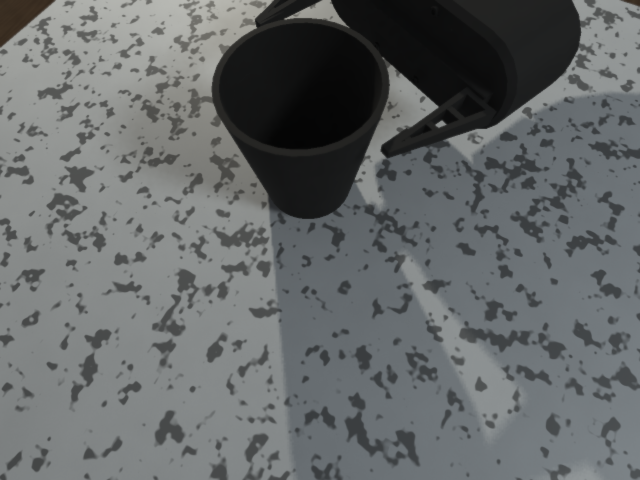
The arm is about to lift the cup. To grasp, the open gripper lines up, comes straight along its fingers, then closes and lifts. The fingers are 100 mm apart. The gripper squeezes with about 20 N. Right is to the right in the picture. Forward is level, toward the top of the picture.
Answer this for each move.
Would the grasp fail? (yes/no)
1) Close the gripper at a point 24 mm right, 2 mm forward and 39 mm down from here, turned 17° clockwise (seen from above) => yes
